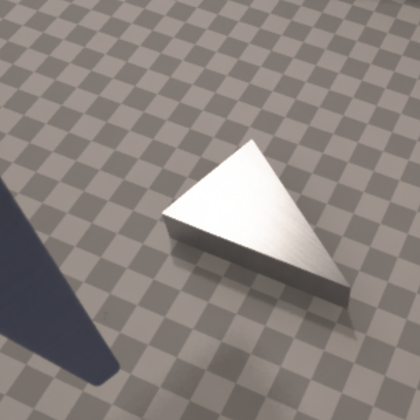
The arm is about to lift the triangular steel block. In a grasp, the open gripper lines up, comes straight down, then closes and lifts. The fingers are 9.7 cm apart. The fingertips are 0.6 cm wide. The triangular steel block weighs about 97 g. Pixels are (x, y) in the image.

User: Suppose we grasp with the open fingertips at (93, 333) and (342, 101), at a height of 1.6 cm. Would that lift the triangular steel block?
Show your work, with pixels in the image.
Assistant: Way in: clear.
Between the pads: nothing. They close 0.3 cm short of it.
Answer: No.
